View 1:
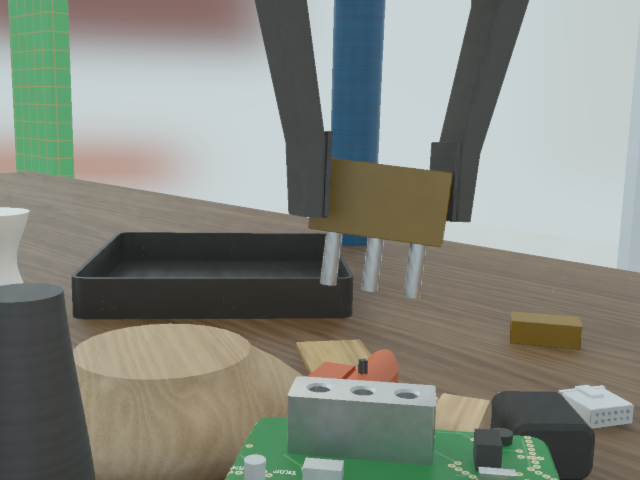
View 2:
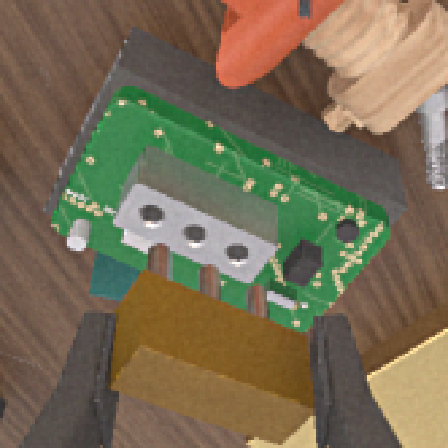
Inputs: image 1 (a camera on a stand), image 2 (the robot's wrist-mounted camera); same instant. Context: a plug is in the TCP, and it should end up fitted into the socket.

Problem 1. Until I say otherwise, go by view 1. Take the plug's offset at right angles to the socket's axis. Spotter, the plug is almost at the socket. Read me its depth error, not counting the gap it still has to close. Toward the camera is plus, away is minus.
-12.7 mm

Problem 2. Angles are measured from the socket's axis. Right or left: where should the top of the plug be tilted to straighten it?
left

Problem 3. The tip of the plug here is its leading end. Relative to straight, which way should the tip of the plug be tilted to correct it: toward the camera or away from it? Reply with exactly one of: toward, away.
away

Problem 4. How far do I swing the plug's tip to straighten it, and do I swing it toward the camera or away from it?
4.8°, away from the camera

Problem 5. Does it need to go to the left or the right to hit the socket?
left

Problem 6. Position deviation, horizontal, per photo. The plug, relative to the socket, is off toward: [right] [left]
Right

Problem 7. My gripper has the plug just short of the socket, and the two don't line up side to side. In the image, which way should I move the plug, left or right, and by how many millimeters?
Left, 0.8 mm
